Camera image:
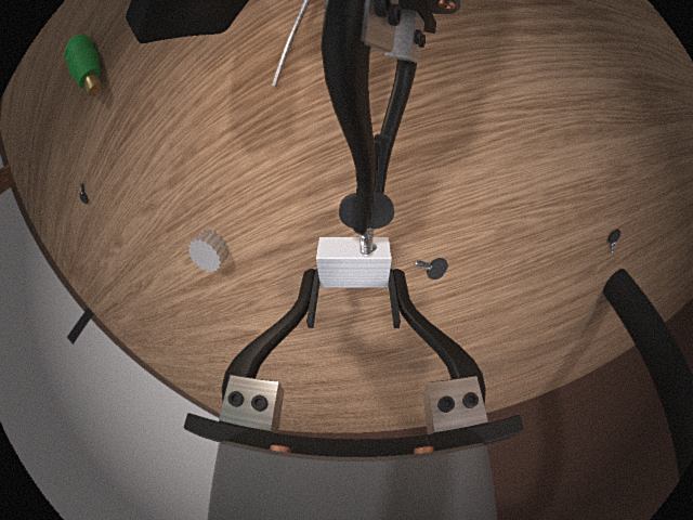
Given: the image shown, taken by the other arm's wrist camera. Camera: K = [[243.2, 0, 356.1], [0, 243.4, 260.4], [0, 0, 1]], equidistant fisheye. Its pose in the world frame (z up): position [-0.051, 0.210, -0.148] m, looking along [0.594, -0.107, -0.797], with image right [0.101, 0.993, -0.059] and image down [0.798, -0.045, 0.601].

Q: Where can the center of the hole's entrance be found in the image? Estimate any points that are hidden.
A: (370, 247)
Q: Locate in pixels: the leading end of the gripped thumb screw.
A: (366, 251)
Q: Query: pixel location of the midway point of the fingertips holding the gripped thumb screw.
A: (368, 220)
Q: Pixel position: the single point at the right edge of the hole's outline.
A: (377, 247)
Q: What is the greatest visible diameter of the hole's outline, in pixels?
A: 13
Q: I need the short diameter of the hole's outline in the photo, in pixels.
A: 9
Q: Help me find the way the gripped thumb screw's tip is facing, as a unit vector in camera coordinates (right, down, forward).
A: [0.02, 0.72, 0.69]
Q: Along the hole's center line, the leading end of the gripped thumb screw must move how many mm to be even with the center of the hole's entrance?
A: 2.7 mm
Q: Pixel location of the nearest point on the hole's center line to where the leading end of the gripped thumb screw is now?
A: (370, 242)
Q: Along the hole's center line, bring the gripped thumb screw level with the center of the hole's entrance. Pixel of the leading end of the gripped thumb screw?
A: (366, 256)
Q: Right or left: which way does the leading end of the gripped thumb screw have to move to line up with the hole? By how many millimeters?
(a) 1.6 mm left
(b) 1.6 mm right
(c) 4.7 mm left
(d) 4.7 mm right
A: b
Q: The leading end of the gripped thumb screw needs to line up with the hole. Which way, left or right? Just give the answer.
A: right
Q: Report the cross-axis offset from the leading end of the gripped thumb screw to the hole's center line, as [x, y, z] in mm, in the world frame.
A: [-0.6, 1.7, -5.7]
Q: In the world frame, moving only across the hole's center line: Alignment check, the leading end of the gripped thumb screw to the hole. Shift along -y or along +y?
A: +y
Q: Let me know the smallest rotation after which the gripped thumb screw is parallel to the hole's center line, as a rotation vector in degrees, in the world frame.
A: [0, 1, -1]
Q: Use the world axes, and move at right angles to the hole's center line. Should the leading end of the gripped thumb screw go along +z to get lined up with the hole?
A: no
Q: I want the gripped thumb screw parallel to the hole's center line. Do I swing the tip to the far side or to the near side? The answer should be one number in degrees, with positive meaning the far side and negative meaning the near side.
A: 1
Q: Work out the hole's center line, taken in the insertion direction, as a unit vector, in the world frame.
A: [0.99, -0.11, -0.13]
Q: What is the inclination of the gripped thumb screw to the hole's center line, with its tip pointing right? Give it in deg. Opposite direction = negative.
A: 1
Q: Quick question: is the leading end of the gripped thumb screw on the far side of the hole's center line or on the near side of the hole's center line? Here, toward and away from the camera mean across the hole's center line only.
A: near side
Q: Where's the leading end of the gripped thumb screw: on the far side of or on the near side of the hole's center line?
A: near side
